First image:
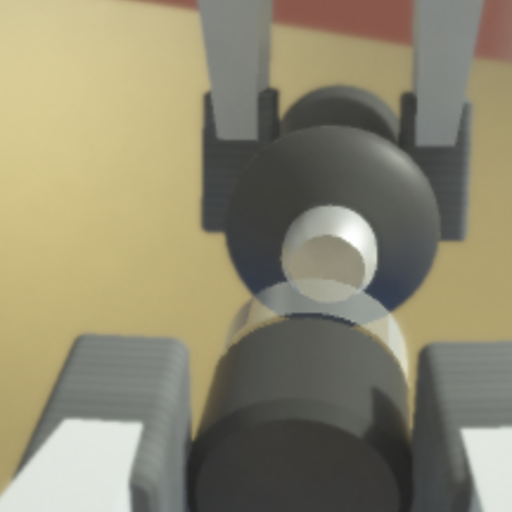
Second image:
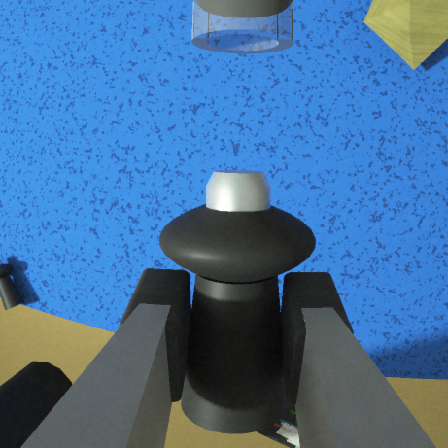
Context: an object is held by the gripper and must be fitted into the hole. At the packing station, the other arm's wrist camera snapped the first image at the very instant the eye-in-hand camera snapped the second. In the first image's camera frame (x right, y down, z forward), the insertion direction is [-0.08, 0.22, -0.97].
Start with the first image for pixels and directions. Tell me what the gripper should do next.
It's lined up and straight, so slide it straight in.
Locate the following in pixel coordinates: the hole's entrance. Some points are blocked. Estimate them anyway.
[313, 362]
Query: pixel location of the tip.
[327, 269]
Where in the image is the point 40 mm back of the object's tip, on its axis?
[338, 167]
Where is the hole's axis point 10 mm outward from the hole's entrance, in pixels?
[318, 318]
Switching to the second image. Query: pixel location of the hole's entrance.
[242, 43]
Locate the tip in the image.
[238, 171]
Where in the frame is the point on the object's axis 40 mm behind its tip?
[234, 365]
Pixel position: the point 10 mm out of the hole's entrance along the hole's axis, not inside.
[242, 95]
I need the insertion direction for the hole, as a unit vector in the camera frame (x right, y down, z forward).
[0.02, -1.00, -0.05]
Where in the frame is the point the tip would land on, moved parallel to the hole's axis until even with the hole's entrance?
[240, 43]
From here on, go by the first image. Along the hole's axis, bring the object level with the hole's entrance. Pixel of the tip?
[317, 364]
